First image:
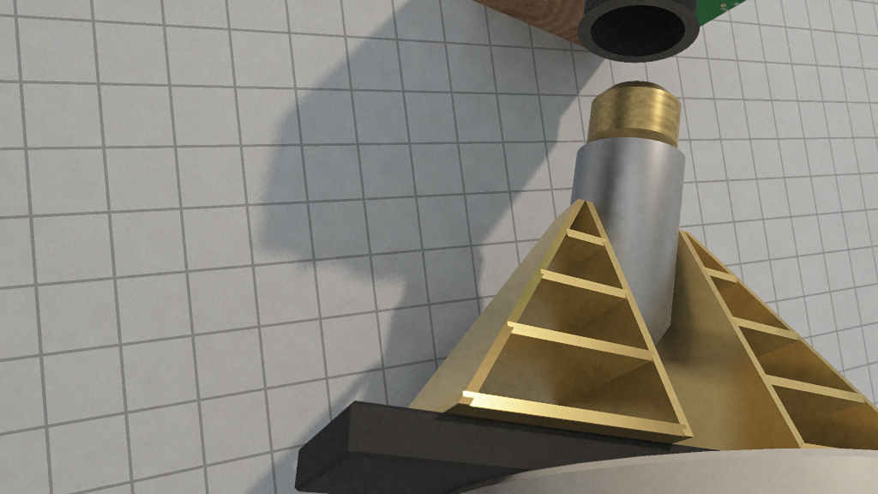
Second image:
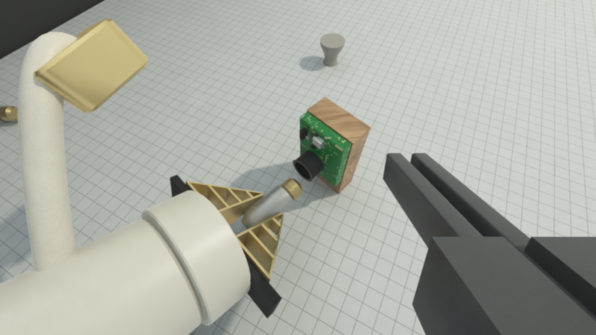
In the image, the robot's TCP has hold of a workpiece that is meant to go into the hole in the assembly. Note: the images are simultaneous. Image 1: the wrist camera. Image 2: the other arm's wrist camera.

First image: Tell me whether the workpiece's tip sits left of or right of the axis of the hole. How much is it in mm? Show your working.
Leading end at (636, 95), hole at (636, 32)
Gap along the axis ≈ 11.1 mm
Pushed straight in, it lands at (641, 47)
Its miss has a component of 6.9 px right
Scale that way ≈ 5.04 px/mm
Offset = 6.9 / 5.04 = 1.4 mm
Answer: Right, 1.4 mm
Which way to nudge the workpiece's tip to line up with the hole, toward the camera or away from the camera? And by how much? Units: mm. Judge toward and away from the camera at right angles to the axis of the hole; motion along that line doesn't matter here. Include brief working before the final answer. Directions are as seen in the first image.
The first image: leading end at (636, 95), hole at (636, 32)
The second image: leading end at (297, 184), hole at (302, 170)
Let g be the gap along the axis, d the offset away from the first image's camera, and s the offset to the right in the first image
s ≈ 1.4 mm
In the first image it looks 12.4 mm out along the axis: 0.85 g + 0.53 d = 12.4
In the second image it looks 5.6 mm across the axis (down is positive): 0.87 d + 0.49 s = 5.6
Solving: g = 11.1 mm, d = 5.6 mm
Answer: Toward, 5.6 mm
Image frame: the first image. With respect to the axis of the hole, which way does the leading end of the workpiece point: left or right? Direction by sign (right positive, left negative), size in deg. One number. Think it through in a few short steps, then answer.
Leading end at (636, 95)
30 mm back along its center line: (621, 233)
If it were straight, that would be at (621, 233)
The difference has a component of 0.7 px left
At about 5.24 px/mm, that's 0.7 / 5.24 = 0.1 mm
Its tail end leans asin(0.1 / 30) = 0° that way
Answer: 0
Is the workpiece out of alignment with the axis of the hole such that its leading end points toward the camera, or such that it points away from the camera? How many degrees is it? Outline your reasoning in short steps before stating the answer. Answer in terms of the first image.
If it were straight, the workpiece would be seen about 63° from end-on
It's seen about 63° from end-on
Its tail end leans 63 - 63 = 0°
Answer: 0 degrees
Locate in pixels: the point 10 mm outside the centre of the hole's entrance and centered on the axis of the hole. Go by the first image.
(631, 77)
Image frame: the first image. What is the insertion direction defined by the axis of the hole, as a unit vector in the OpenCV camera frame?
[0.16, -0.97, 0.19]
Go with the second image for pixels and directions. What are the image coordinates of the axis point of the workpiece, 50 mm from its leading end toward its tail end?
(250, 224)
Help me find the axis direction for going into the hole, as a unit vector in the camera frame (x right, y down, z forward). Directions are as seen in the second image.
[0.71, -0.61, 0.35]
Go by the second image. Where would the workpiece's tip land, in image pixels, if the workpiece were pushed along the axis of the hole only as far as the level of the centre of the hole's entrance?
(306, 176)
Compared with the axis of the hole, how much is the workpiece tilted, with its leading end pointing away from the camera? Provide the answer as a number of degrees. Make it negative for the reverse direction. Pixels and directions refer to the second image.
0
